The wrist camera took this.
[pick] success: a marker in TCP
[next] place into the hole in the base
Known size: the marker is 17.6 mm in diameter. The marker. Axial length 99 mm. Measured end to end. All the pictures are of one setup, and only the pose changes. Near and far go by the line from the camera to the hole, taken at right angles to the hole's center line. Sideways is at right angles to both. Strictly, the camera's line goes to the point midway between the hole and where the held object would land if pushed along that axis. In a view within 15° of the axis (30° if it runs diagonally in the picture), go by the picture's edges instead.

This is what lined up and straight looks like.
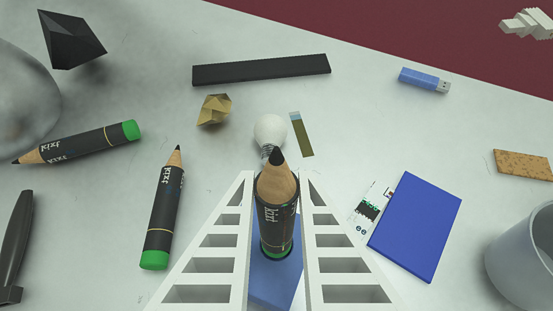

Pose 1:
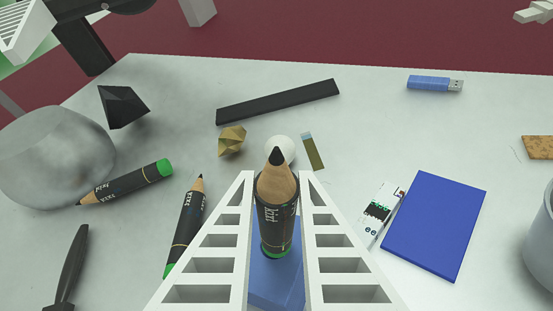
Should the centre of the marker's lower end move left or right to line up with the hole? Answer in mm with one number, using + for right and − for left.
-1
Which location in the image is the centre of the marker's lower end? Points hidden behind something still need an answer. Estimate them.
(276, 243)
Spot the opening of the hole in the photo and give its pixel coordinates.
(275, 243)
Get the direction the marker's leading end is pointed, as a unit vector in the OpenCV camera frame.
[0.00, 0.54, 0.84]

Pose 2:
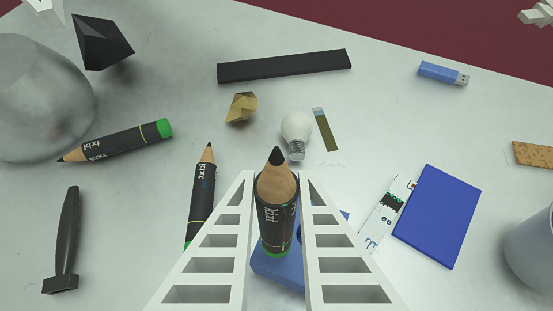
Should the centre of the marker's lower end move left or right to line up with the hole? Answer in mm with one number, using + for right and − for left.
22
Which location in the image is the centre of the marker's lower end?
(276, 243)
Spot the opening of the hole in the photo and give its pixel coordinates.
(311, 234)
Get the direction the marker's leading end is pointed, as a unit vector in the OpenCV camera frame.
[0.00, 0.54, 0.84]

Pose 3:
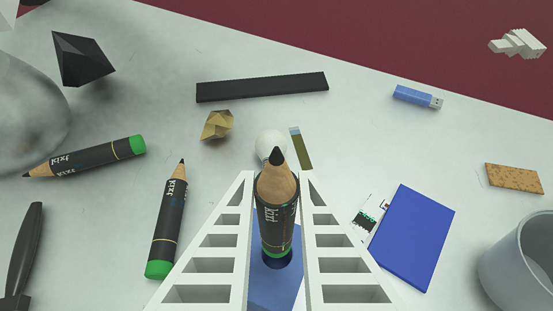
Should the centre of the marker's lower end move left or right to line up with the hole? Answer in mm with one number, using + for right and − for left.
0
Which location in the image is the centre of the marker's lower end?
(276, 243)
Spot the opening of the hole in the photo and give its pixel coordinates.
(276, 252)
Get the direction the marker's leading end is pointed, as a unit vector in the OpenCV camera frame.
[0.00, 0.54, 0.84]

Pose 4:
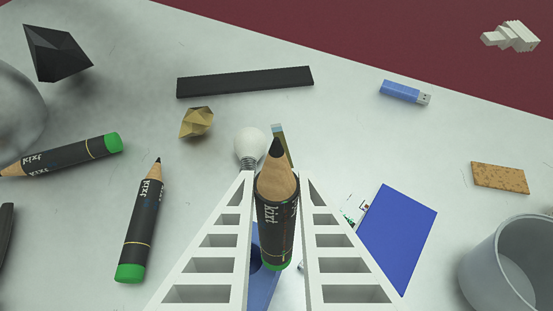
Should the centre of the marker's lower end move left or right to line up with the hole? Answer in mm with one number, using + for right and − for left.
-18
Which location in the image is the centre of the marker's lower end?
(276, 256)
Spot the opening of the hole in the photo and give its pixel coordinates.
(247, 258)
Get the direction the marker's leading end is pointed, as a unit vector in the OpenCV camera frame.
[0.00, 0.63, 0.77]

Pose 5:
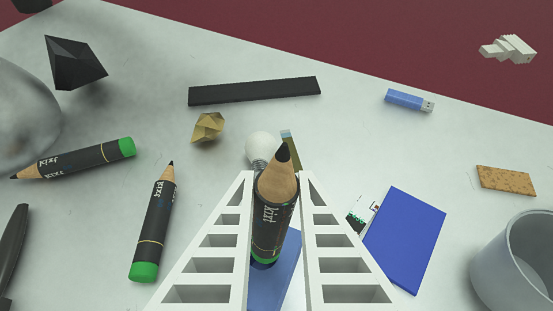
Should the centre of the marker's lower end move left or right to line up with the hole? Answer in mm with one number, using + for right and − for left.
-2
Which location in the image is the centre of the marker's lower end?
(265, 248)
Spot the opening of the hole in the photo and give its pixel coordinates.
(262, 253)
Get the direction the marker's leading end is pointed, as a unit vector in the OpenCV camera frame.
[-0.09, 0.58, 0.81]
